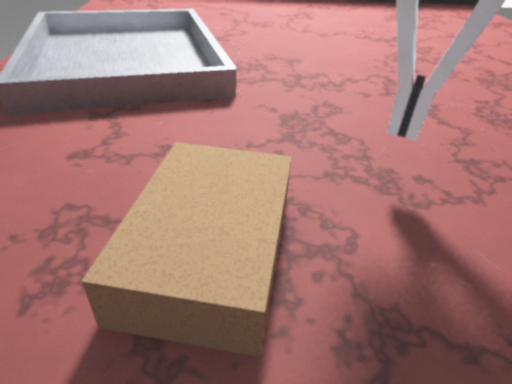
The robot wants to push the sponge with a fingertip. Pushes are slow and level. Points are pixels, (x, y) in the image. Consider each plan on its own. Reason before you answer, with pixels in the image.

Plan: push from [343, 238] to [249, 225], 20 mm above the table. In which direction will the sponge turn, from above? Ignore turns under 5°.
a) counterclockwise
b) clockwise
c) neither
Center of mass: [209, 228]
Looking along the push, its line passes 1 mm right of the center of mass.
That leaves almost no lever to turn it.
Answer: c

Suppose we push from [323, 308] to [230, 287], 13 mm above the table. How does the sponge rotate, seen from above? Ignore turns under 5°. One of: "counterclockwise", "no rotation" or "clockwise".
Center of mass: [209, 228]
Looking along the push, its line passes 31 mm left of the center of mass.
Pushing on the left turns it clockwise.
Answer: clockwise

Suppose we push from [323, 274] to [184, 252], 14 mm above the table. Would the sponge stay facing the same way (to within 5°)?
Center of mass: [209, 228]
Looking along the push, its line passes 17 mm left of the center of mass.
Pushing on the left turns it clockwise.
Answer: No.

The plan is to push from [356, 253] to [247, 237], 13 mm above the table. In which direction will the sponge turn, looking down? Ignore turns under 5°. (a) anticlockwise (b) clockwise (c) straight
Center of mass: [209, 228]
The line of the push goes through the center of mass.
That leaves almost no lever to turn it.
Answer: c

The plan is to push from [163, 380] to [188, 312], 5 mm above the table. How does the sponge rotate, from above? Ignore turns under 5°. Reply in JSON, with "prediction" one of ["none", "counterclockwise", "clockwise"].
Center of mass: [209, 228]
Looking along the push, its line passes 1 mm right of the center of mass.
That leaves almost no lever to turn it.
Answer: {"prediction": "none"}
